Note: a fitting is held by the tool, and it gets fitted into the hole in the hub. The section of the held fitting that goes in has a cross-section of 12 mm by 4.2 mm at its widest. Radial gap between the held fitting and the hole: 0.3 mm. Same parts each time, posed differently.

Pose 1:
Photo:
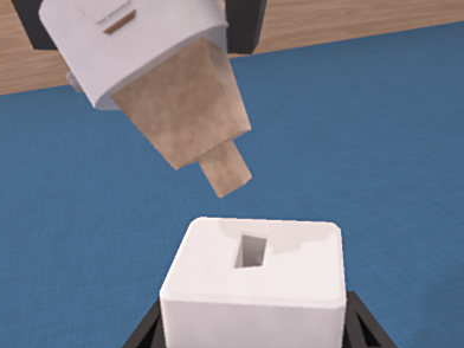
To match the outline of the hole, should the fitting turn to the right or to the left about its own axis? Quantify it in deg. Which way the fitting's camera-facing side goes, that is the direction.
3° left

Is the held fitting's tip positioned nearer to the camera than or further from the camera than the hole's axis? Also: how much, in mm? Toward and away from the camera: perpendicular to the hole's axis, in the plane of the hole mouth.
2 mm nearer

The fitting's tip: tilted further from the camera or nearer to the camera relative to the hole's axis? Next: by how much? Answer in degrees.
20° nearer

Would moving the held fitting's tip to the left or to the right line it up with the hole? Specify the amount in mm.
2 mm right
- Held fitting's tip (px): [237, 186]
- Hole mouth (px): [251, 249]

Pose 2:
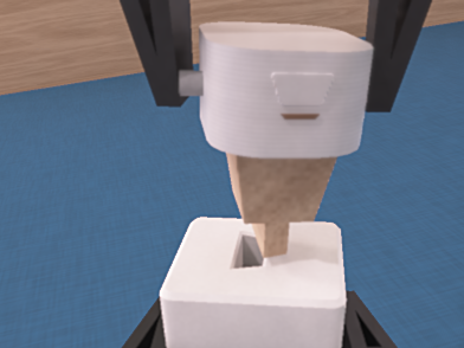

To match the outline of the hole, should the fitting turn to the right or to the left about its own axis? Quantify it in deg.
15° left

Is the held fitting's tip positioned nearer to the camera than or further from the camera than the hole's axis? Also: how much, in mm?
1 mm nearer

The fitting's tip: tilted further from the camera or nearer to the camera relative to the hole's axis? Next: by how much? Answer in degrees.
1° nearer

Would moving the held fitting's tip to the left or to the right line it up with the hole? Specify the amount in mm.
3 mm left
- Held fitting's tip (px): [269, 241]
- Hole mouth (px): [251, 249]

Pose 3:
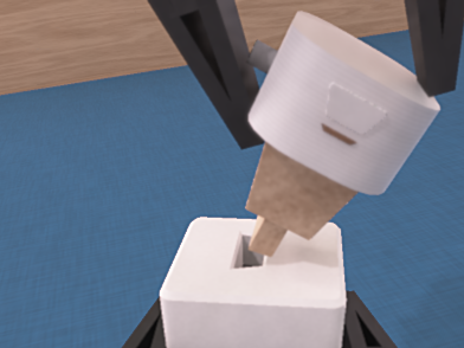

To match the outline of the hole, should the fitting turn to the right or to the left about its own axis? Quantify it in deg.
2° right

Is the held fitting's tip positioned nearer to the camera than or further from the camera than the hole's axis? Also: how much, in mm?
1 mm nearer

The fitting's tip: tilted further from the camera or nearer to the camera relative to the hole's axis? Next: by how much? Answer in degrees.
3° further

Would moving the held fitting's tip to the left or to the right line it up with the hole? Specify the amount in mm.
2 mm left
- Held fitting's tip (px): [263, 238]
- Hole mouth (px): [251, 249]

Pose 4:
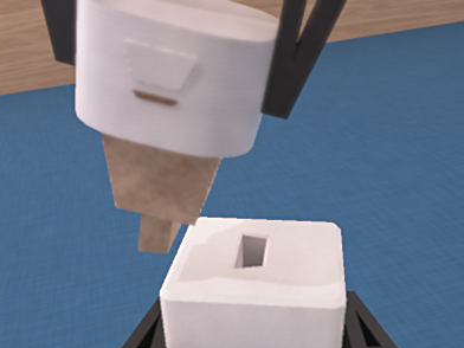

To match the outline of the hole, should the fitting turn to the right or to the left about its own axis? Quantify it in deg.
0°

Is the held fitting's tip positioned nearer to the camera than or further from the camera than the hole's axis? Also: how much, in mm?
7 mm nearer

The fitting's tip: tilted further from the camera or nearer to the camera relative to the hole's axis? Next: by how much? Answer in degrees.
3° further

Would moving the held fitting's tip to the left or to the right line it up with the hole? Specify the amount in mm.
15 mm right
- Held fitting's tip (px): [161, 235]
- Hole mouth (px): [251, 249]
